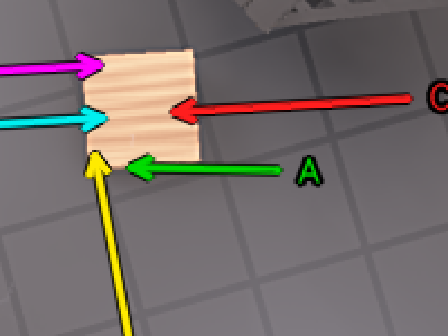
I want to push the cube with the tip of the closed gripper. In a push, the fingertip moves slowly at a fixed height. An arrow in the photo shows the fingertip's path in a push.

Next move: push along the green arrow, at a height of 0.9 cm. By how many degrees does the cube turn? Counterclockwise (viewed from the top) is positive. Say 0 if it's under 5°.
-36
